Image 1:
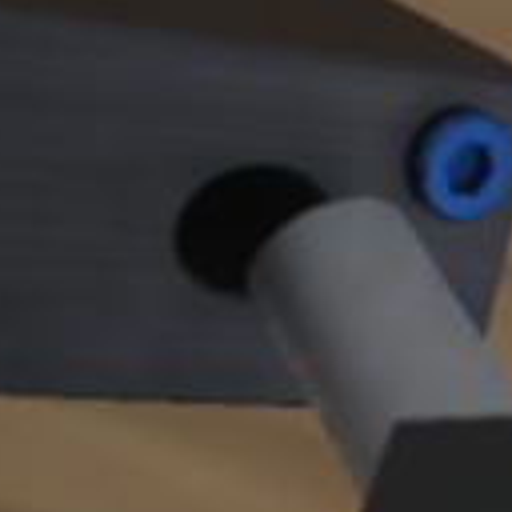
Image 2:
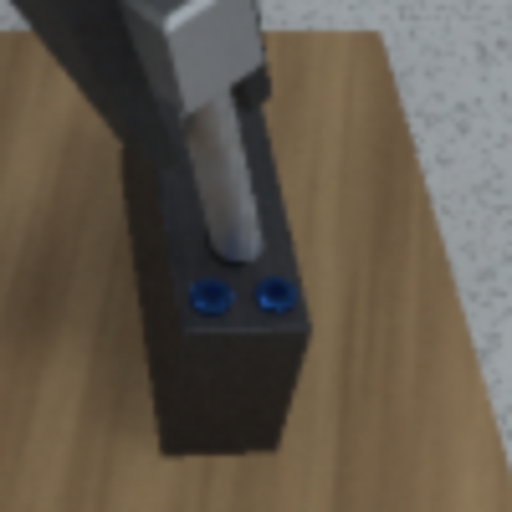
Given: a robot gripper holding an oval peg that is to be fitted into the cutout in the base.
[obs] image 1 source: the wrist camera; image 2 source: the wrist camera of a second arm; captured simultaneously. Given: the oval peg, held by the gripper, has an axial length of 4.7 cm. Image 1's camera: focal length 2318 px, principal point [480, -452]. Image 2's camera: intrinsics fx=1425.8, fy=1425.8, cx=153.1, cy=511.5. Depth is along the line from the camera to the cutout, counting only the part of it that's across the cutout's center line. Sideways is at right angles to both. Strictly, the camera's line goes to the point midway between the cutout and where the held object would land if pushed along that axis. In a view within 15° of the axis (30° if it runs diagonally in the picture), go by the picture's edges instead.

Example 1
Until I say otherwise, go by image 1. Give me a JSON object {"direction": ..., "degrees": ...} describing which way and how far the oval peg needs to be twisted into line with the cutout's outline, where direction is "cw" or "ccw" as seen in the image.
{"direction": "cw", "degrees": 30.0}

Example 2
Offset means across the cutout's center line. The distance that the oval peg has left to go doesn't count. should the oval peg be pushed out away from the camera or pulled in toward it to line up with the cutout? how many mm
pulled in toward the camera, 2 mm

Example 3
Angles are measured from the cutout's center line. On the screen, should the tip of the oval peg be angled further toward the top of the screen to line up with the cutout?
No

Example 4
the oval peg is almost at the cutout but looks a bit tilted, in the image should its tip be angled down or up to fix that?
its tip should be angled down.

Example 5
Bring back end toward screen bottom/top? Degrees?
Toward screen top, 15.4°
